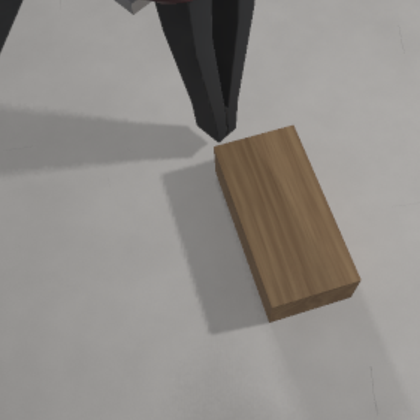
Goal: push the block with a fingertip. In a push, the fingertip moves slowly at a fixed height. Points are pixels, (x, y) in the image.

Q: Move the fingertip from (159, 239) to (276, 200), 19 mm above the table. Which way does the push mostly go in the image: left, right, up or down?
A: right

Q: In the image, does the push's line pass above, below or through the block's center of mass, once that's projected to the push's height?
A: Above it

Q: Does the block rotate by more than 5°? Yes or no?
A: Yes
